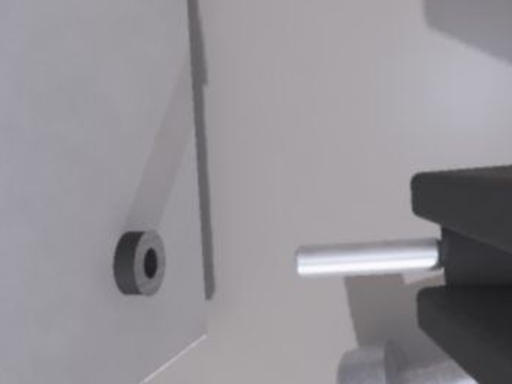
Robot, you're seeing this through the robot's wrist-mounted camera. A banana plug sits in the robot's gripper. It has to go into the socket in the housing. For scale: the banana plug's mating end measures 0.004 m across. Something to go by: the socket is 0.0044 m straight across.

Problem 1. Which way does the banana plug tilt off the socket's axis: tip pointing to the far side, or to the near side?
Near side

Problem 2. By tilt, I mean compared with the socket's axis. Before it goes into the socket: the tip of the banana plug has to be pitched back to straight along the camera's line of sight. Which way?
Away from the lens

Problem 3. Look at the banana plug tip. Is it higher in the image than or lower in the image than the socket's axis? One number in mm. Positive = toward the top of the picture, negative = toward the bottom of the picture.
0

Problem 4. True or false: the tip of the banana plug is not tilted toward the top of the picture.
True

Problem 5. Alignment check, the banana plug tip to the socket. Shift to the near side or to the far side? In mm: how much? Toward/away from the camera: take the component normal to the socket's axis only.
8 mm to the far side

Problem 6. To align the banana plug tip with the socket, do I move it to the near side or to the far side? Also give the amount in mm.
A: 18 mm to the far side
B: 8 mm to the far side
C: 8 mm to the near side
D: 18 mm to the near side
B
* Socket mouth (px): (150, 263)
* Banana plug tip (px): (296, 262)
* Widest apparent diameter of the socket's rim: 31 px
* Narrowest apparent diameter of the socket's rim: 14 px
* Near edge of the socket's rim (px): (143, 263)
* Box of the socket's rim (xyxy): [143, 247, 157, 278]
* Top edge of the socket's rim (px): (151, 247)
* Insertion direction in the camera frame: [-0.96, 0.04, 0.29]
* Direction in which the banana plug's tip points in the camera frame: [-0.98, 0.09, 0.18]
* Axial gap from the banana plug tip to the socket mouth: 24 mm
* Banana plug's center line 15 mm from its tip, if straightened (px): (417, 262)
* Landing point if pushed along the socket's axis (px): (121, 260)
